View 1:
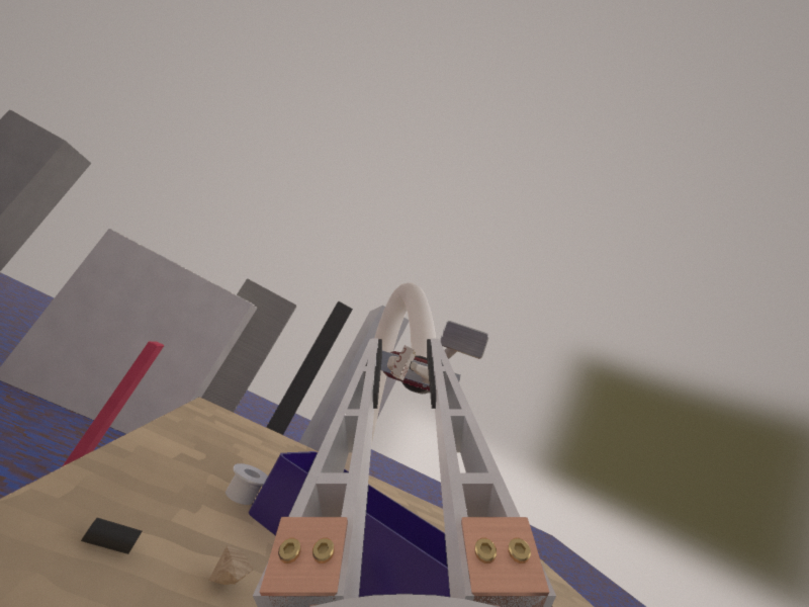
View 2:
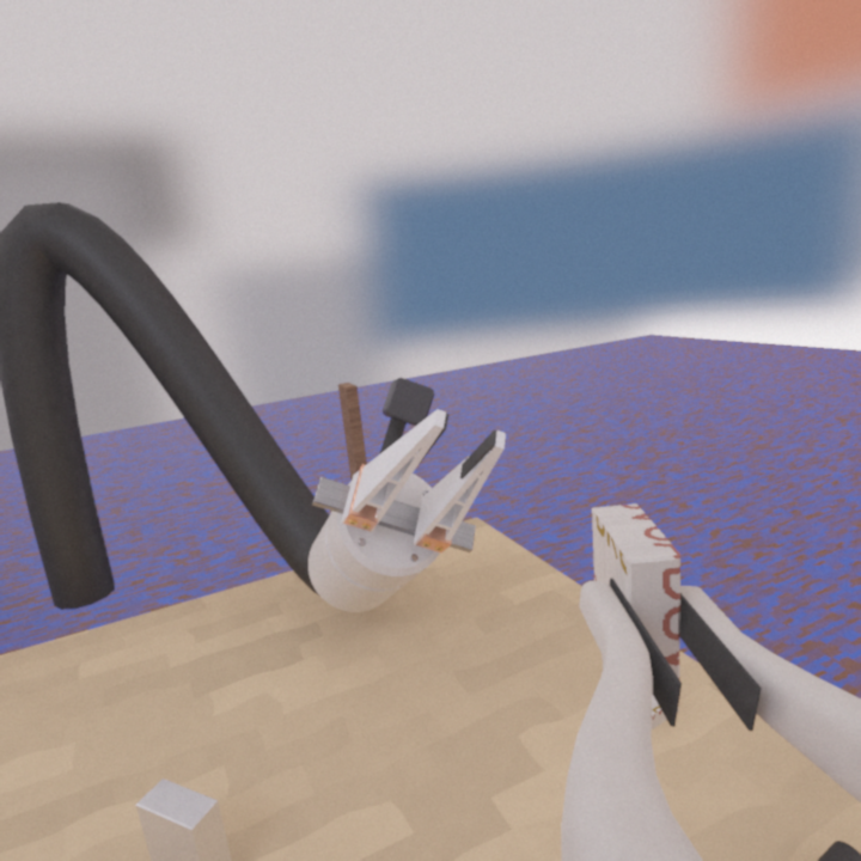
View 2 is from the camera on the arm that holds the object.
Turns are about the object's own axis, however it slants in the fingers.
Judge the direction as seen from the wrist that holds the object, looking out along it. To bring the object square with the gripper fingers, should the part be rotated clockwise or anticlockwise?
clockwise
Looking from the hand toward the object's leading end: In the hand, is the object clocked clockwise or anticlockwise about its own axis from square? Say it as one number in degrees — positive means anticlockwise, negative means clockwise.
9
